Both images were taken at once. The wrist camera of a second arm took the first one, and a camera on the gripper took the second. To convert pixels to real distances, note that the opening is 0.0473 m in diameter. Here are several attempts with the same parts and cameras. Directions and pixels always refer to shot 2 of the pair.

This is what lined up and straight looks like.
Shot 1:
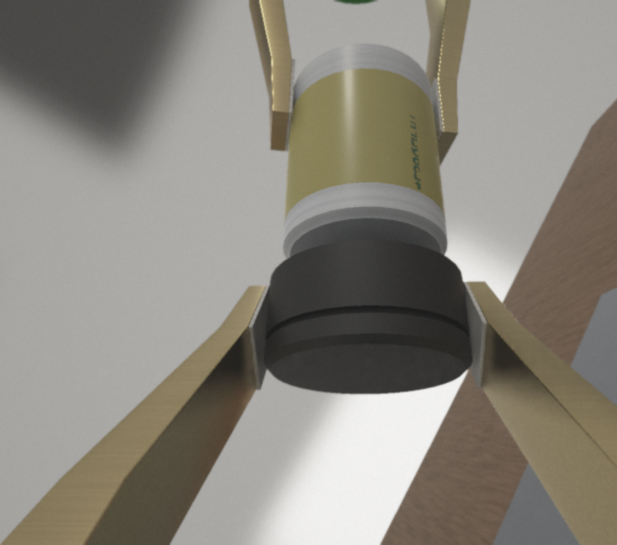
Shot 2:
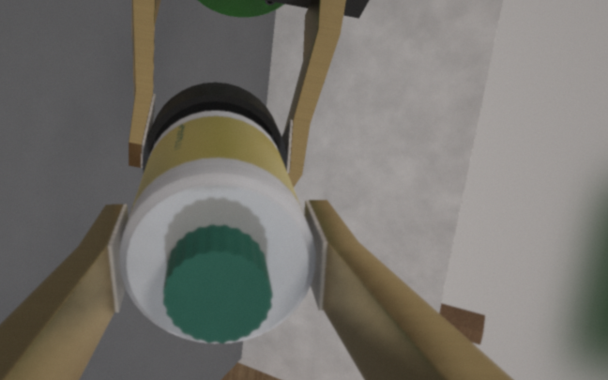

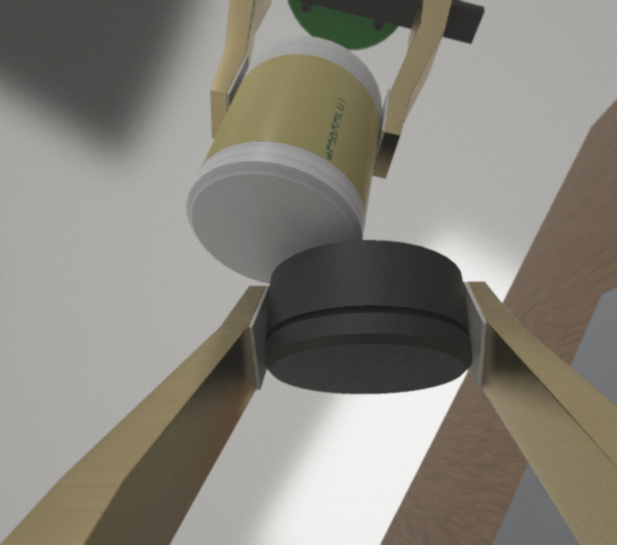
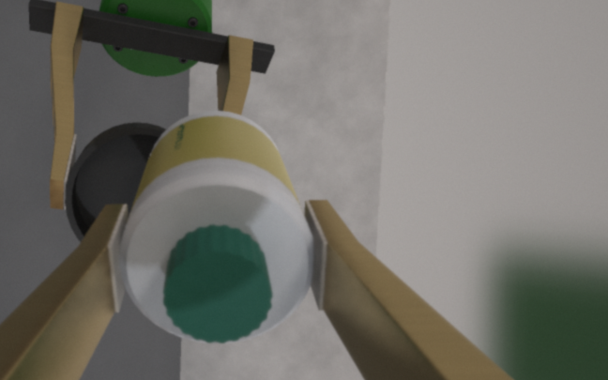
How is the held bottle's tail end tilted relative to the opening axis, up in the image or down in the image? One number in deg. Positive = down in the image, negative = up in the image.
11

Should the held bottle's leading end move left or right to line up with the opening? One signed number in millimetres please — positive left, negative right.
25.7
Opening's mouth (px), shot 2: [139, 200]
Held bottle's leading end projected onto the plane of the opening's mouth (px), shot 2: [210, 171]
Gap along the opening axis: 8.2 mm

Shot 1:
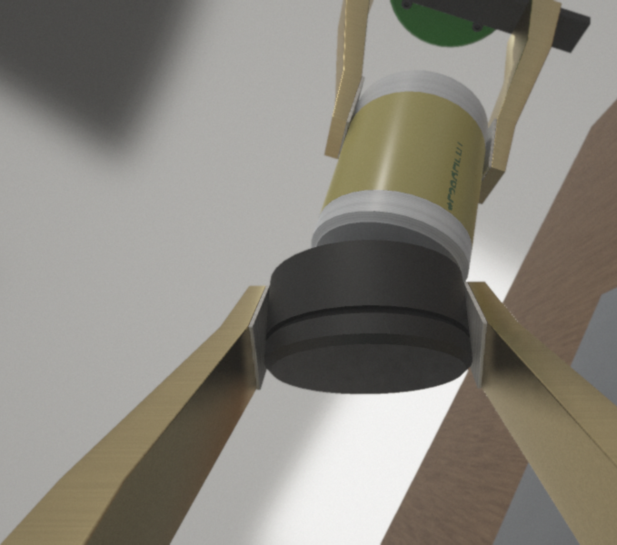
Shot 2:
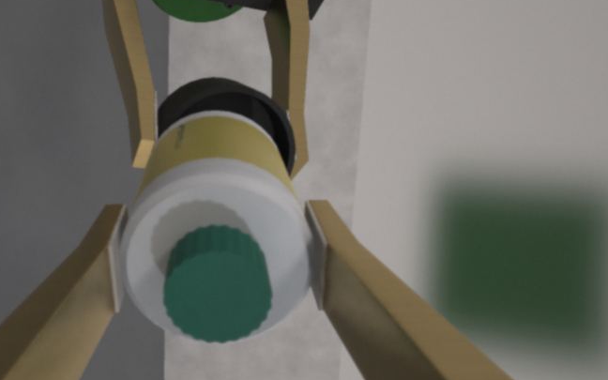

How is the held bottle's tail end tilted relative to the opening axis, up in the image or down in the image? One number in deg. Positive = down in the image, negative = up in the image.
3

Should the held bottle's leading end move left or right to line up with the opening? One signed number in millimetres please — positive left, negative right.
-6.8
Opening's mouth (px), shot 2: [227, 158]
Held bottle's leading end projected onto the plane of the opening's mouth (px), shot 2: [208, 168]
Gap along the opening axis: 8.0 mm
